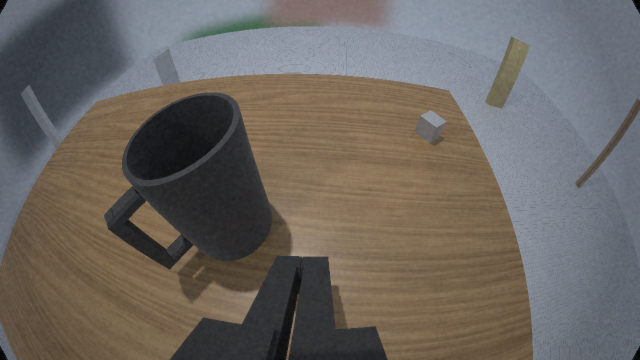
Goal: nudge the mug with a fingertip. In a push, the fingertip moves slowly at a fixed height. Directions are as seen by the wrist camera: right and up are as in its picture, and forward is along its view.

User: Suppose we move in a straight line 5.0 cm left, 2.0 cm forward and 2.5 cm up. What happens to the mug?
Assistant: It slides along with almost no turn.

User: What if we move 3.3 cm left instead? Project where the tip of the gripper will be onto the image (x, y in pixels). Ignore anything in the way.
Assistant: [248, 266]
